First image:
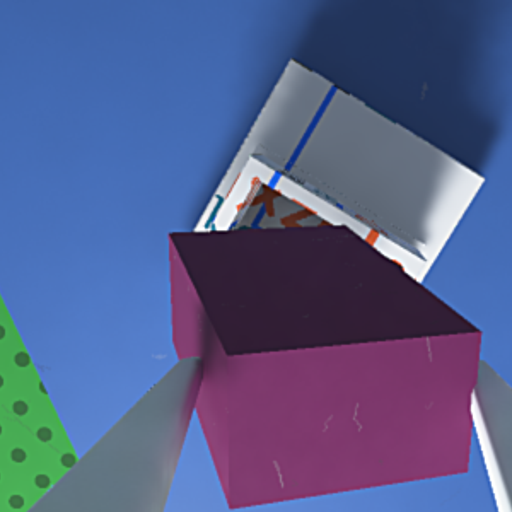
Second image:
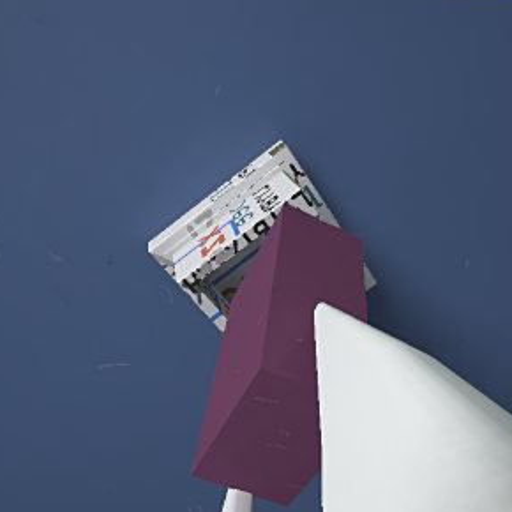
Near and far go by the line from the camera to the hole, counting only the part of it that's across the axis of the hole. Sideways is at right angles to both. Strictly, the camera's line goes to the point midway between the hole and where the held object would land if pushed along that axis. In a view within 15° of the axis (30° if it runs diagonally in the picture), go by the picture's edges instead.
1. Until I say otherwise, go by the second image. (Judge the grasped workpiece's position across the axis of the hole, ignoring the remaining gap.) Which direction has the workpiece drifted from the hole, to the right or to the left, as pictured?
It has drifted to the right.
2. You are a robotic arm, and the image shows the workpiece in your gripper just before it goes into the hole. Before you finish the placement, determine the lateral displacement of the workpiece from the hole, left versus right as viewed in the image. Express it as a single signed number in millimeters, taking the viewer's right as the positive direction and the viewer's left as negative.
+6.9 mm
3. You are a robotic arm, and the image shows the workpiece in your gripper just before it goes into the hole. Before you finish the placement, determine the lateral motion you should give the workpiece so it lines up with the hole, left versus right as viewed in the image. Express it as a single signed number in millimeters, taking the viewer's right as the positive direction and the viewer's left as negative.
-6.9 mm
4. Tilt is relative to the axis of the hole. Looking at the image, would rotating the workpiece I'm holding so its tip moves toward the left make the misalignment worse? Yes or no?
No
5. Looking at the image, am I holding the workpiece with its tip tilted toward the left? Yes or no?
No
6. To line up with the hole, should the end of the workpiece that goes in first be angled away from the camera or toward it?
away
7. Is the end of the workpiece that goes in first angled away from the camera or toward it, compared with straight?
toward
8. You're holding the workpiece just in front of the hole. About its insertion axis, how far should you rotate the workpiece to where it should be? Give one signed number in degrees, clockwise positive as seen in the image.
+30°
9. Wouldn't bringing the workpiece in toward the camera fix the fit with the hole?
No
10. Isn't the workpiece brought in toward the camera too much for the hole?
Yes
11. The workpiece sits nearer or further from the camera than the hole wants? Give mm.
Nearer, 5.4 mm.
